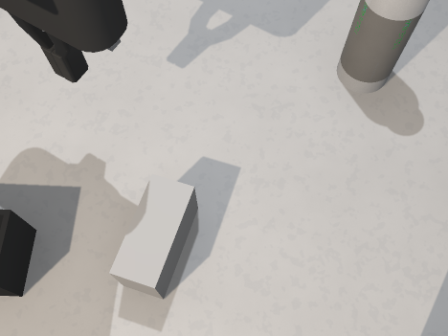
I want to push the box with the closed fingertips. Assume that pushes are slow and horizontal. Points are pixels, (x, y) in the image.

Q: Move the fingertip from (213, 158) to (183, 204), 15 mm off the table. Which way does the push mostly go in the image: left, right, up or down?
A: down

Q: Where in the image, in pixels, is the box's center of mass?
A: (157, 237)

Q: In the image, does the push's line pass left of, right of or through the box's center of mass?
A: Through it

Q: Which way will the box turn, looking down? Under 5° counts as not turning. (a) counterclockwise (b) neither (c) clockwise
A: b
